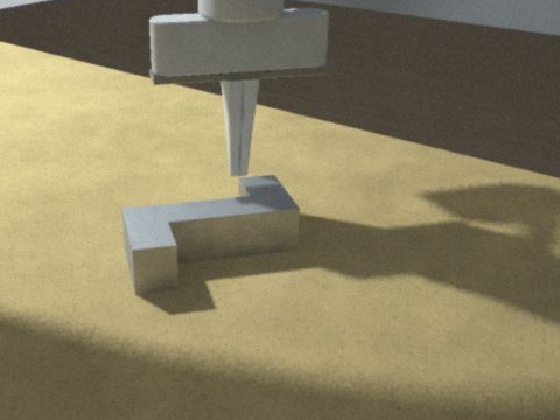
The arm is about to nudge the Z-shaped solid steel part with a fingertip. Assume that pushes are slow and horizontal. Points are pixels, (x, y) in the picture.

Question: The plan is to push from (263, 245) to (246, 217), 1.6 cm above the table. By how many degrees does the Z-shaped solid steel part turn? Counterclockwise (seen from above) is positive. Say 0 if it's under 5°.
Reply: 24
